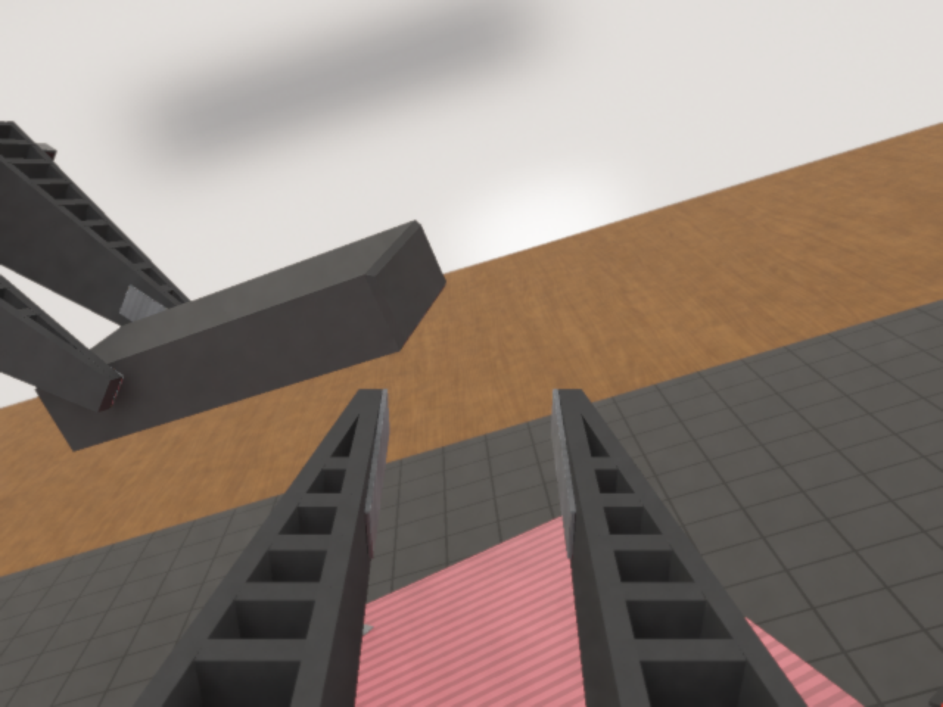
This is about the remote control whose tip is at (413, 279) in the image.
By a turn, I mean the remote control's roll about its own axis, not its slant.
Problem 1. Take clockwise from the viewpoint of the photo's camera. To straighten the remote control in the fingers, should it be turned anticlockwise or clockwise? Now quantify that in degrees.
Clockwise, 16°
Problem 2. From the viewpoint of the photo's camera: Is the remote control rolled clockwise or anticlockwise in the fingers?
Anticlockwise
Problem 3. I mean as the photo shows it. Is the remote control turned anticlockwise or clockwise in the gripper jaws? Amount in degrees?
Anticlockwise, 16°
